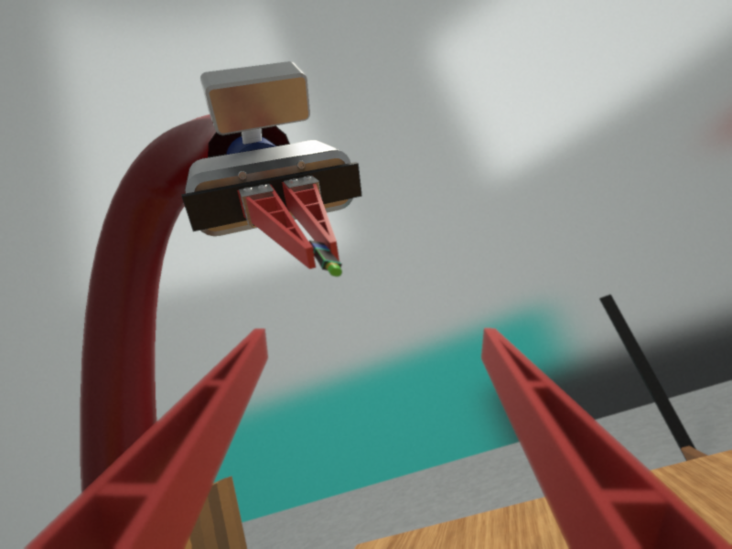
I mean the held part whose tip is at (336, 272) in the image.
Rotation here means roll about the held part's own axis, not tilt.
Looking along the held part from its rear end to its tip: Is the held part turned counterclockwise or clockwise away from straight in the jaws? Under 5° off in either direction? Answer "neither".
counterclockwise
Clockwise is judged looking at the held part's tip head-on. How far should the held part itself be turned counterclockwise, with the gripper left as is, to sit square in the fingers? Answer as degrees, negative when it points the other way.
26
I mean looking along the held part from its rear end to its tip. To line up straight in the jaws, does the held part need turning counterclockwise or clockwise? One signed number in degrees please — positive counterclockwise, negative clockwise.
-26
